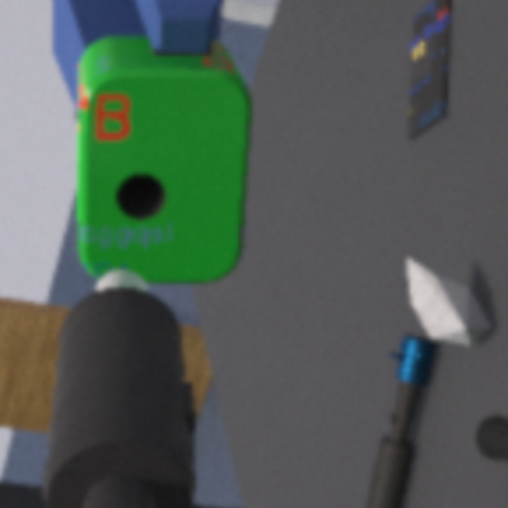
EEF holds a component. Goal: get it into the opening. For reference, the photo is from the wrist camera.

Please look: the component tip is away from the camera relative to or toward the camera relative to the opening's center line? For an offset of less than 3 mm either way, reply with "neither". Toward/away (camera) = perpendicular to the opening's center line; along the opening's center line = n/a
neither
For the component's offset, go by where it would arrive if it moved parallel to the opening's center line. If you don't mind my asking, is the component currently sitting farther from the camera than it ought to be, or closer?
farther
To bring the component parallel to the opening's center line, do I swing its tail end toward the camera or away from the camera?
away
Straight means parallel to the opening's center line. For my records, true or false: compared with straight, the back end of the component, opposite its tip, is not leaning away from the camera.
True
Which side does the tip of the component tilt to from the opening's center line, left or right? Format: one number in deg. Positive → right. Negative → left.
+2
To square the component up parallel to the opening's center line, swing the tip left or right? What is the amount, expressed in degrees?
left, 2 deg
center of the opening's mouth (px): (141, 196)
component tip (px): (121, 293)
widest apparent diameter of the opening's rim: 48 px
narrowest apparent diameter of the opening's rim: 45 px
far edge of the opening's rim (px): (143, 218)
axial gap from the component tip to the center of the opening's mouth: 22 mm
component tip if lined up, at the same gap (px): (153, 273)
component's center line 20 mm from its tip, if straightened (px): (131, 388)
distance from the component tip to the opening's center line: 4 mm
